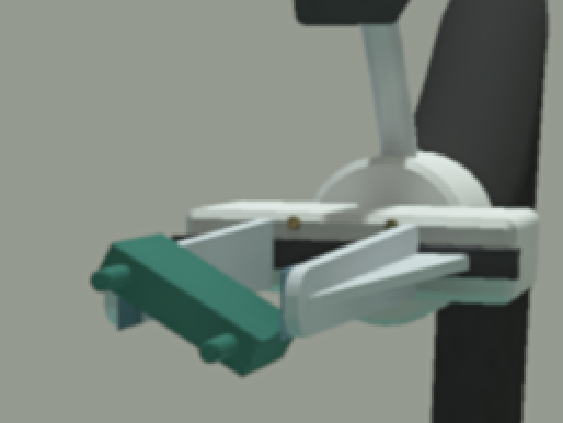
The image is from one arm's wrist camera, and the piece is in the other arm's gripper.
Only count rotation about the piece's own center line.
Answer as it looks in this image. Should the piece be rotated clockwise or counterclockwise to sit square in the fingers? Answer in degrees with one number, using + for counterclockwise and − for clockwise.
29.0
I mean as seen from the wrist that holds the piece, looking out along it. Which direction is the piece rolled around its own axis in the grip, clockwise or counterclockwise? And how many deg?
Counterclockwise, 29.0 deg
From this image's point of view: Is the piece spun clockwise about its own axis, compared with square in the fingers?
Yes
